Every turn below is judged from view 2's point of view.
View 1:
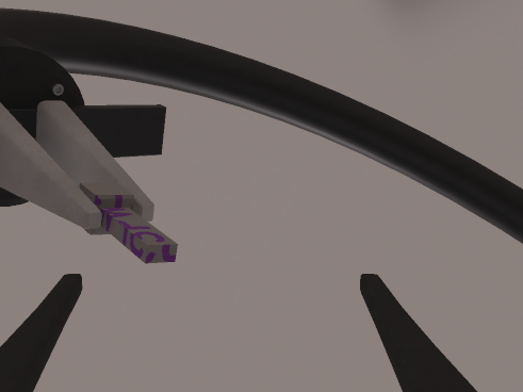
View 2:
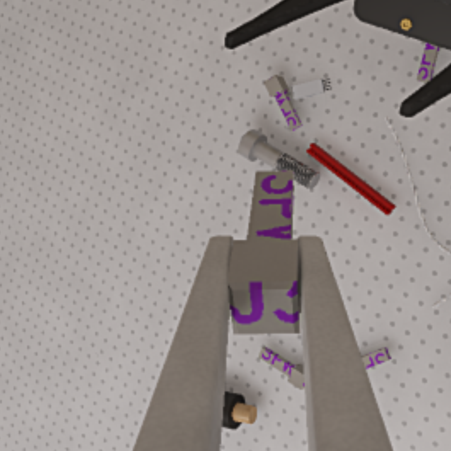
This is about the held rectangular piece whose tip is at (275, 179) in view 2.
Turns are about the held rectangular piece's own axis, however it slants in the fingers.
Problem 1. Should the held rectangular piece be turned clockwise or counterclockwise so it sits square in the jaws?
Clockwise
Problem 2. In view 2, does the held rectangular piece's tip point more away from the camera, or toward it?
Away
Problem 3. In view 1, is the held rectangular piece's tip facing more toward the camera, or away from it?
Toward
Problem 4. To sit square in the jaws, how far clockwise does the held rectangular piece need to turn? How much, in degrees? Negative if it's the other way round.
+4
